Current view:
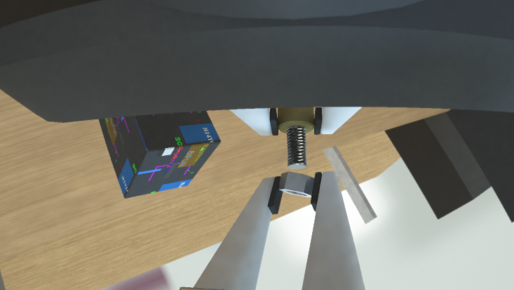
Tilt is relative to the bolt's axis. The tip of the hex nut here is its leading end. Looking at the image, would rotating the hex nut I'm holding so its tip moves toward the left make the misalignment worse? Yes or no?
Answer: No

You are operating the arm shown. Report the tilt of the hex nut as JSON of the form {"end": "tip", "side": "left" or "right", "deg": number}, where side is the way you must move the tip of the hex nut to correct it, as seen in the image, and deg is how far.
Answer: {"end": "tip", "side": "left", "deg": 14}

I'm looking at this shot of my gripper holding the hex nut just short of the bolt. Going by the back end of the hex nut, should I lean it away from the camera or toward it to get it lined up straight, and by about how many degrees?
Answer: Toward the camera, 4°

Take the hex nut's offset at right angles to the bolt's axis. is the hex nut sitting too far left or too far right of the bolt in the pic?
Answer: too far right

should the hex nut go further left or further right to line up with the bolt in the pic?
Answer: further left
